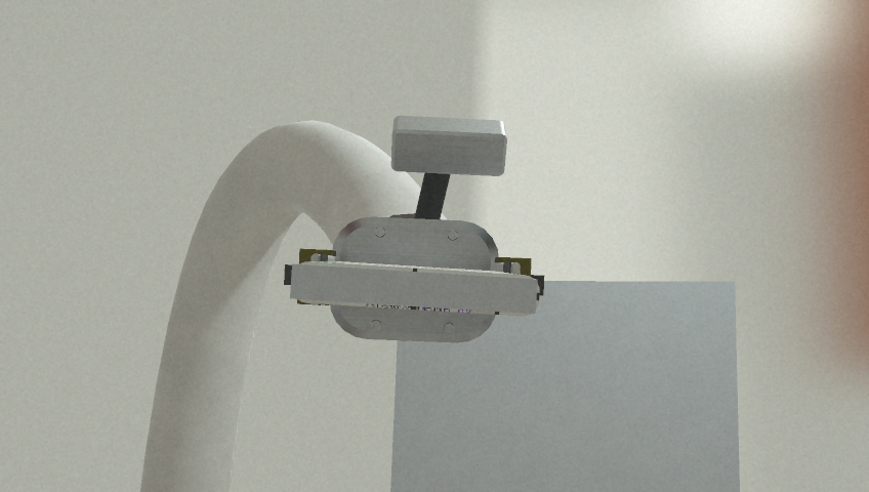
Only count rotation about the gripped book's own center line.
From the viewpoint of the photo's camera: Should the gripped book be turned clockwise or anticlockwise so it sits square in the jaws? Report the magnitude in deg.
Anticlockwise, 1°
